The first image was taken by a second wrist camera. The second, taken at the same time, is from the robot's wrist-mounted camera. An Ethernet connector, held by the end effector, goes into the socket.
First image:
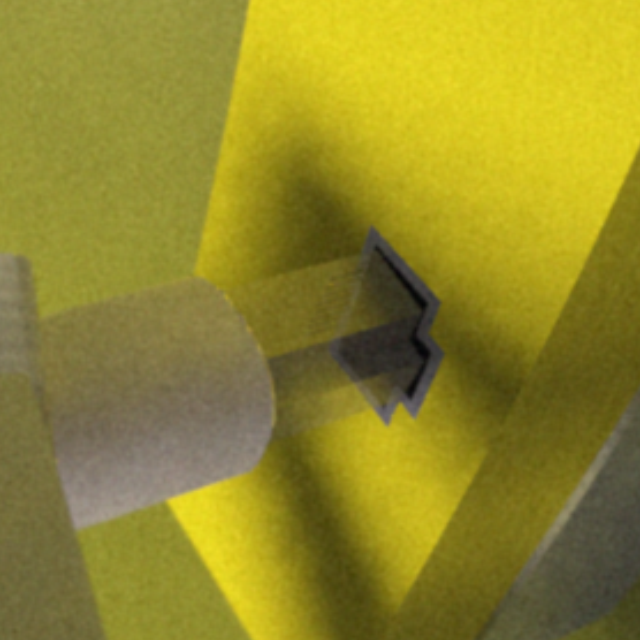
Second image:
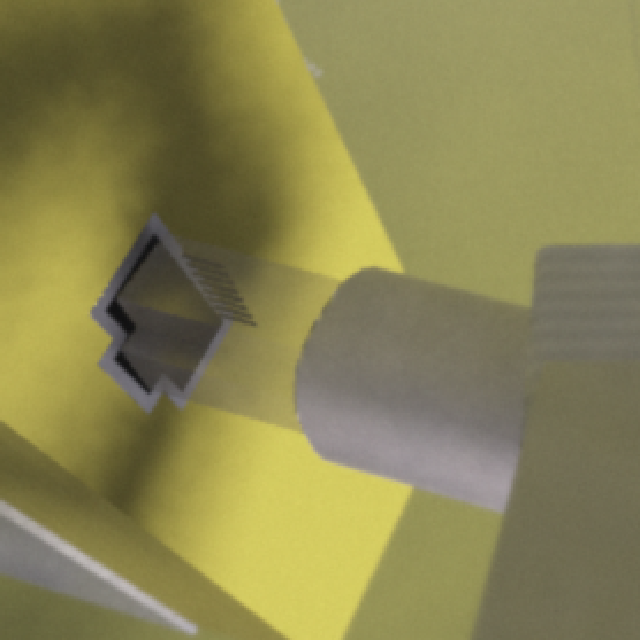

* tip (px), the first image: (377, 327)
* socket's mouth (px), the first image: (381, 328)
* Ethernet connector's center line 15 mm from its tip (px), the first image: (222, 373)
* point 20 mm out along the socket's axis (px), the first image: (170, 388)
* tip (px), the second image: (172, 315)
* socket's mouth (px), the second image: (168, 316)
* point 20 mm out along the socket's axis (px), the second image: (405, 384)
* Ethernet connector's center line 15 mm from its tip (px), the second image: (348, 363)
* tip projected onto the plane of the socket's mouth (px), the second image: (169, 314)
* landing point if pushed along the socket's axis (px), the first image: (379, 326)

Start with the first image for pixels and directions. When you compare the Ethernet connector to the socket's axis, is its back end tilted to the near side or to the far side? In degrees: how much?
1° to the far side

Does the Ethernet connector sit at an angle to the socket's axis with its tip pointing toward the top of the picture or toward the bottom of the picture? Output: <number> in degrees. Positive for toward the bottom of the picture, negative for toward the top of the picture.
-1

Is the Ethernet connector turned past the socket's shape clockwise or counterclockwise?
clockwise

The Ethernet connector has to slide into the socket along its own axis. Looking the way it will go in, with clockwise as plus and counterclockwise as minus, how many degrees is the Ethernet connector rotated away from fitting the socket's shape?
+7°

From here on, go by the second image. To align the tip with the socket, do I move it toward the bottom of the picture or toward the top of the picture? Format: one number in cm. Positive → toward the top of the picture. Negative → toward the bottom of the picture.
-0.02
